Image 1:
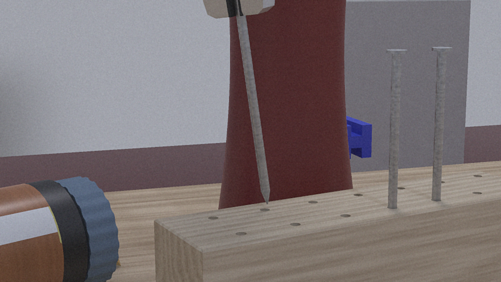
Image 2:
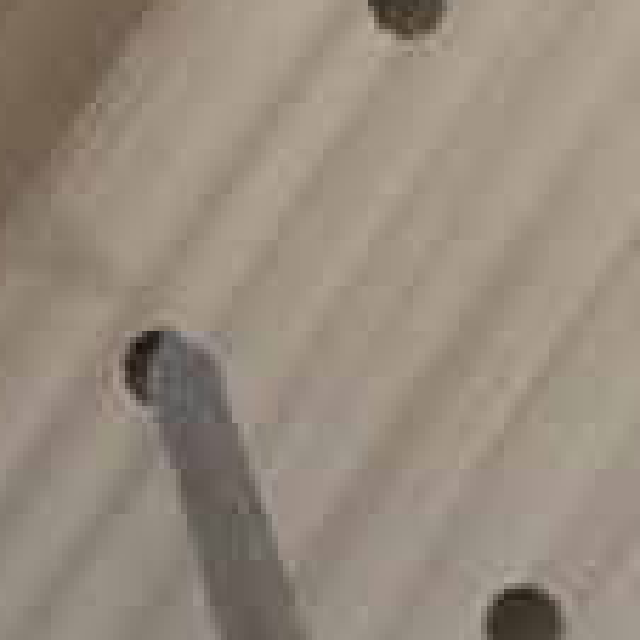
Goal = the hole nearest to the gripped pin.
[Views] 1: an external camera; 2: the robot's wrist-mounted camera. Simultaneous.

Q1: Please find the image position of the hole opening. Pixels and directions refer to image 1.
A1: (264, 209)
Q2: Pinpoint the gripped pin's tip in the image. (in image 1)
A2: (267, 204)
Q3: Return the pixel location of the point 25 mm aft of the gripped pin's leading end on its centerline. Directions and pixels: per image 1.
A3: (256, 128)
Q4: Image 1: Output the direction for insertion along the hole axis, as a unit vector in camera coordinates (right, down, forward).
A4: [0.01, 0.98, 0.19]
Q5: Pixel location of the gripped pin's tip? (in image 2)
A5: (169, 332)
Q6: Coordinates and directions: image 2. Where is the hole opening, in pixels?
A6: (161, 368)
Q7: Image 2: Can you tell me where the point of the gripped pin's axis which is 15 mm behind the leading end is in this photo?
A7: (222, 506)
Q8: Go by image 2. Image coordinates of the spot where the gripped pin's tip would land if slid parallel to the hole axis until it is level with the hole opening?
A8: (161, 320)
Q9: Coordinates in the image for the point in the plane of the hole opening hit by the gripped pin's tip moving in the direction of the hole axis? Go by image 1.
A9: (267, 208)
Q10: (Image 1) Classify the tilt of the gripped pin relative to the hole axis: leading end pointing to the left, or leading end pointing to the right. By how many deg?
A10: 8 degrees right
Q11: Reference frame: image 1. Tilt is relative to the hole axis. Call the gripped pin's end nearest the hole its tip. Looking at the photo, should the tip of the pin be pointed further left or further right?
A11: It should be pointed further left.
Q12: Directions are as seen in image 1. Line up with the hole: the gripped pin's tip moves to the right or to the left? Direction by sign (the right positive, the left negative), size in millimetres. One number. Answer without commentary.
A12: -0.8
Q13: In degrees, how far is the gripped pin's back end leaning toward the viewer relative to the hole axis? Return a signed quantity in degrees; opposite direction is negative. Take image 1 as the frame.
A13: 2
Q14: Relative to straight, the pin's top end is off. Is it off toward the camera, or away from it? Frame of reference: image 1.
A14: toward
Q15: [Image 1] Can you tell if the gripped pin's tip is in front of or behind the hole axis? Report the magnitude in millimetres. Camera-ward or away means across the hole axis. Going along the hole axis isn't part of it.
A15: 1.8 mm behind
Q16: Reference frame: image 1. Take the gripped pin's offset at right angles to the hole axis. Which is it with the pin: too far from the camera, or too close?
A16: Too far from the camera, 1.8 mm.
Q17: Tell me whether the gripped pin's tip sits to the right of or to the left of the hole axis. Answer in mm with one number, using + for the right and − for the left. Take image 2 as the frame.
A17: 0.0
